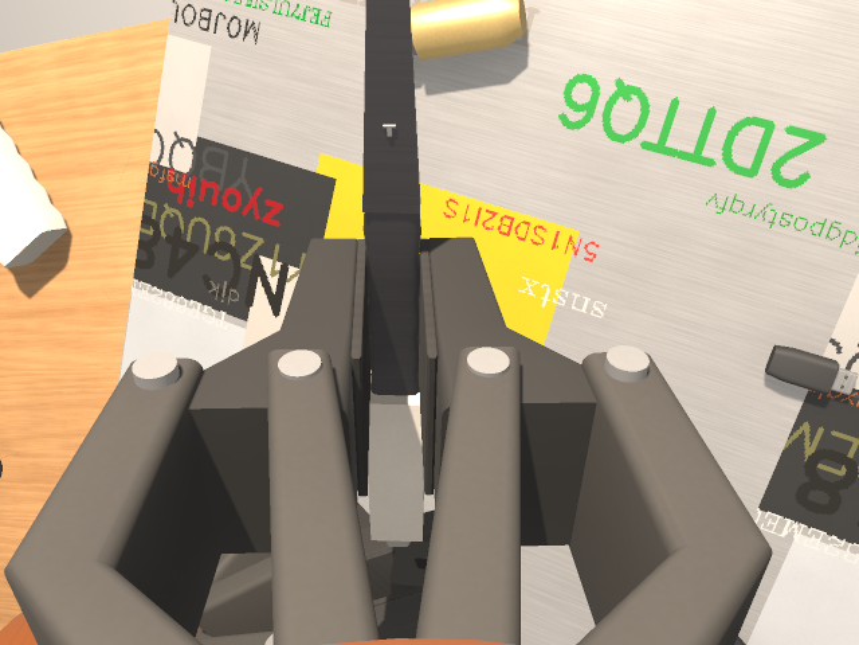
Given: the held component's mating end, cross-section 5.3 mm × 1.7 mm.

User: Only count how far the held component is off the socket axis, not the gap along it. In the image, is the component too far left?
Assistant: Yes
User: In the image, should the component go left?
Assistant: No
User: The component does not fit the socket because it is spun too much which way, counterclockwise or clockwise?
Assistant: counterclockwise
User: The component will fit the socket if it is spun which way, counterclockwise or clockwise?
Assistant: clockwise
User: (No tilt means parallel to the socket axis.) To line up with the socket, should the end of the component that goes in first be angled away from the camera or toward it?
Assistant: toward
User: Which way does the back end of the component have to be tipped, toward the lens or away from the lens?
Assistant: Away from the lens
